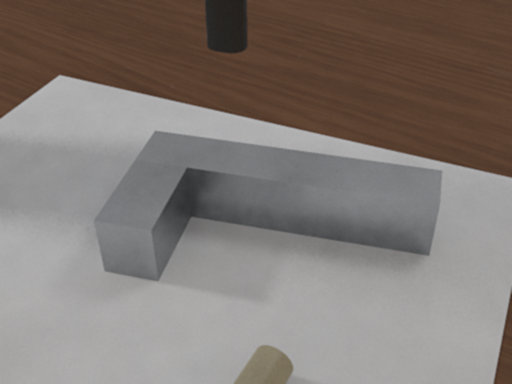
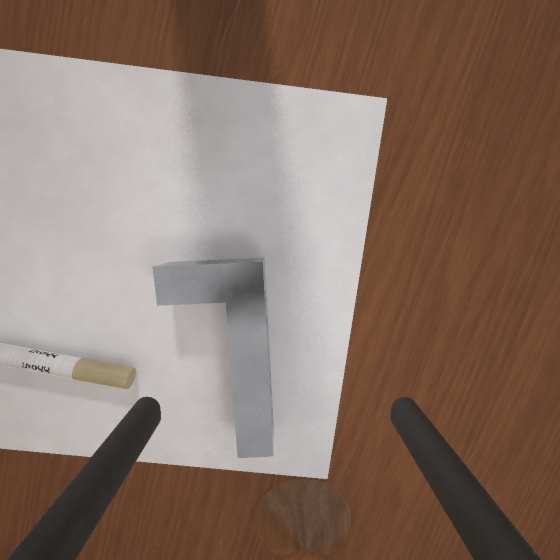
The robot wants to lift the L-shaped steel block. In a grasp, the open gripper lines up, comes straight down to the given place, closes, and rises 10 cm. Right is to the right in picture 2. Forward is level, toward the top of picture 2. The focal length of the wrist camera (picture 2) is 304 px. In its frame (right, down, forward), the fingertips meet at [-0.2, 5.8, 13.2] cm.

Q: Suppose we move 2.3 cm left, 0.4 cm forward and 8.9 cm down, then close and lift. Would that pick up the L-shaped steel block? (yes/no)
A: yes

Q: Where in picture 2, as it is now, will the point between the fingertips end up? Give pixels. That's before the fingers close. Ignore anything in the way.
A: [244, 334]
